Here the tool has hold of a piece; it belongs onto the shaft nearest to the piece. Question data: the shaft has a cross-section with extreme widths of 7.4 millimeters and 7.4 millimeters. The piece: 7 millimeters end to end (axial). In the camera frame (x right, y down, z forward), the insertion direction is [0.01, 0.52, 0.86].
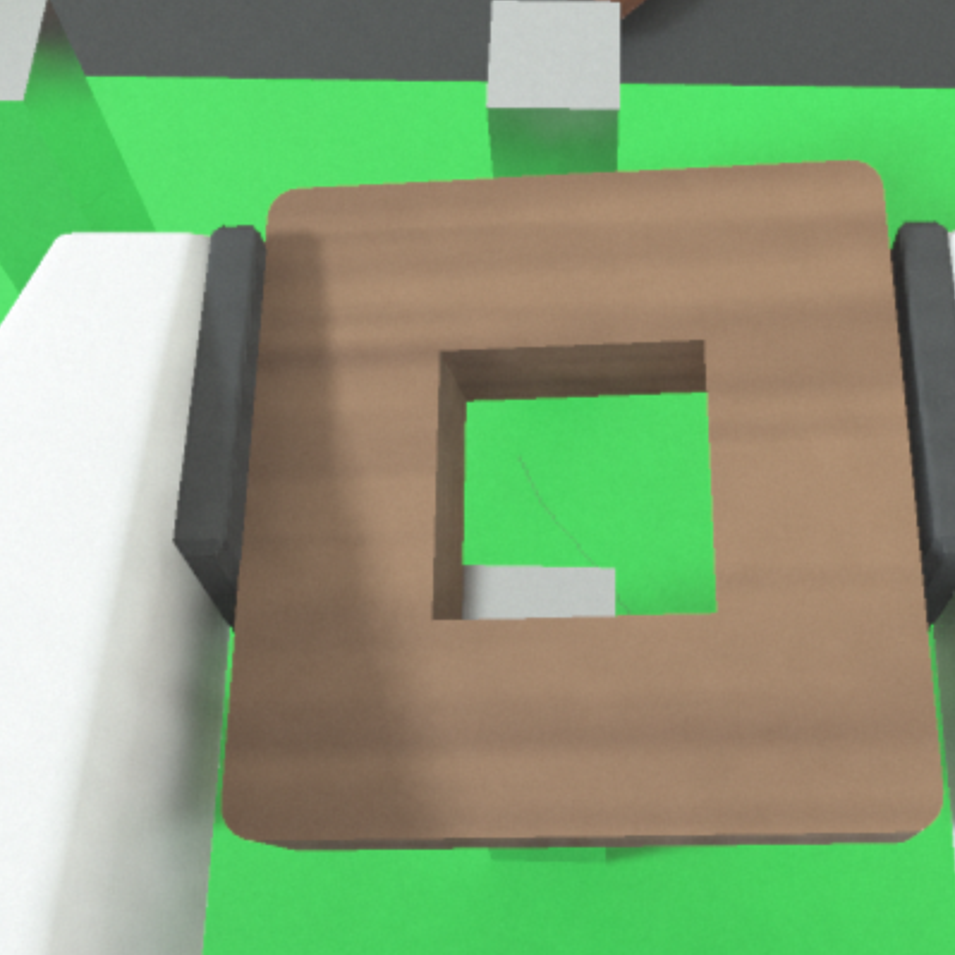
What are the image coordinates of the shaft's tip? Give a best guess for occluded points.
(534, 645)
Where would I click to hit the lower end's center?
(588, 518)
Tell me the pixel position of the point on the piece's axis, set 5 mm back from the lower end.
(577, 489)
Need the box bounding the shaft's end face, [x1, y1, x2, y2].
[450, 564, 615, 729]
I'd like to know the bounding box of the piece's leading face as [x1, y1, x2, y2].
[268, 223, 929, 851]
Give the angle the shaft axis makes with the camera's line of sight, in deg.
15
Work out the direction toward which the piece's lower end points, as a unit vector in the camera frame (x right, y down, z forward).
[0.11, 0.43, 0.90]
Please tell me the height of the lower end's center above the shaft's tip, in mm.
5
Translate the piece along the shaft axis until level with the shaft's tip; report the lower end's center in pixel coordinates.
(588, 554)
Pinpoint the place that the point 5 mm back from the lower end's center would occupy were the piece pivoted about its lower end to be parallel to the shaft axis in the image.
(588, 478)
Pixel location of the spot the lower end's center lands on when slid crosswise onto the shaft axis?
(531, 613)
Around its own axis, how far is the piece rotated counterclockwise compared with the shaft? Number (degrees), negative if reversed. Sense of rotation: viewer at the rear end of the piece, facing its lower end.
1
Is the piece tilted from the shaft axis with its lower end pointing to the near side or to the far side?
far side
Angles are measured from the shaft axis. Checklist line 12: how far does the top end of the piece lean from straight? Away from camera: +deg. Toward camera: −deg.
-5°
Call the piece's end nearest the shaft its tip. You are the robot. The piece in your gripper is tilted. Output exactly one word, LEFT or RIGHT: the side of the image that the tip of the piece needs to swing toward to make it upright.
LEFT
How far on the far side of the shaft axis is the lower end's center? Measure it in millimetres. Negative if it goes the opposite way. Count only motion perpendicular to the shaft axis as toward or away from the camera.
4
